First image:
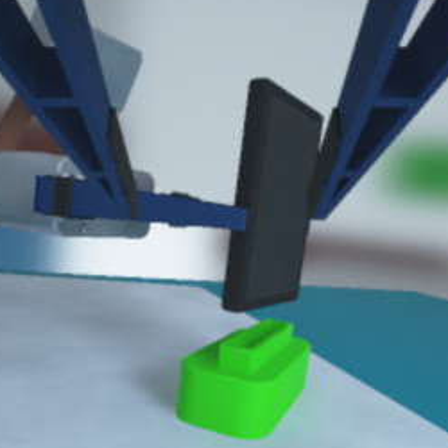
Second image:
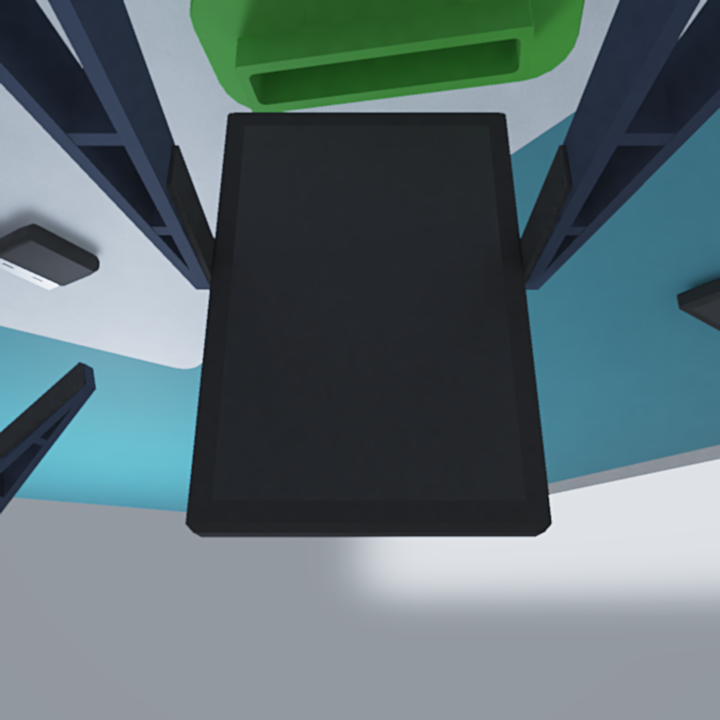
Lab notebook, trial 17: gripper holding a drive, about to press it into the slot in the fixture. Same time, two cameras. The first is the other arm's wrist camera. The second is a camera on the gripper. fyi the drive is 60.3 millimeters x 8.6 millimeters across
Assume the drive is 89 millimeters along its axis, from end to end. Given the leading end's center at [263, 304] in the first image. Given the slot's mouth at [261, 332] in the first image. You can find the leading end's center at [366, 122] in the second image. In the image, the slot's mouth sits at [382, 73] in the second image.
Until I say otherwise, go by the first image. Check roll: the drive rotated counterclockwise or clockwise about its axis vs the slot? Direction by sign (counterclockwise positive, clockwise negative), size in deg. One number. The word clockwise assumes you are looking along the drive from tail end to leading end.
-9
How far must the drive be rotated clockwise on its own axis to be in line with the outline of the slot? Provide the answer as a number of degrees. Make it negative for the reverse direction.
-9
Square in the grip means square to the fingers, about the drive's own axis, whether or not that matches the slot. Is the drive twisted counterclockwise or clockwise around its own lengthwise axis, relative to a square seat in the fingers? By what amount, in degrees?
0 degrees
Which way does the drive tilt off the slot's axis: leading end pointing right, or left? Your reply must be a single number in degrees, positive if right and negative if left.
0
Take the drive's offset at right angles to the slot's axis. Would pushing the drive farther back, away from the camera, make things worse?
No
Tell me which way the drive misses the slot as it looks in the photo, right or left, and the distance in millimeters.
Left, 0.8 millimeters
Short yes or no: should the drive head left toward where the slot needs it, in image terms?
No
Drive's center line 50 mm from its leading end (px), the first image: [278, 191]
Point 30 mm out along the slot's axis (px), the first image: [270, 267]
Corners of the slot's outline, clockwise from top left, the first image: [227, 343], [269, 320], [287, 323], [249, 349]
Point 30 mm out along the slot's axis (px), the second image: [384, 181]
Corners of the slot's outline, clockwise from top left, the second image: [246, 74], [521, 37], [518, 72], [259, 105]
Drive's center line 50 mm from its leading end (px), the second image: [367, 326]
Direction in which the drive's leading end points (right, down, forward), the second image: [0.00, -0.92, 0.38]
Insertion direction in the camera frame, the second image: [0.00, -0.92, 0.38]
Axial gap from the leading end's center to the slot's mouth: 13.3 mm
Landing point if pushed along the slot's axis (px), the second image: [366, 76]
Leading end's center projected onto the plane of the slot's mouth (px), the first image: [259, 334]
